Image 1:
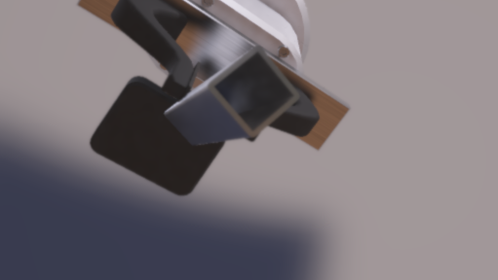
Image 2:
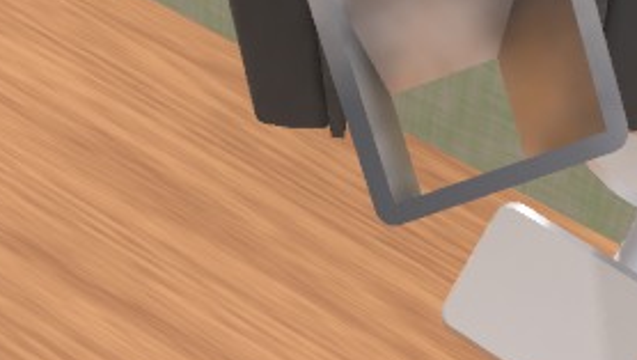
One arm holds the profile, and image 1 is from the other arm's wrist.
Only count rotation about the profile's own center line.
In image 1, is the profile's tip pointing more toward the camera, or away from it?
Toward
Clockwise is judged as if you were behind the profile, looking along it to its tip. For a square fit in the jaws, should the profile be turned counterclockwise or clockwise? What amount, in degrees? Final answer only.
Clockwise, 19 deg
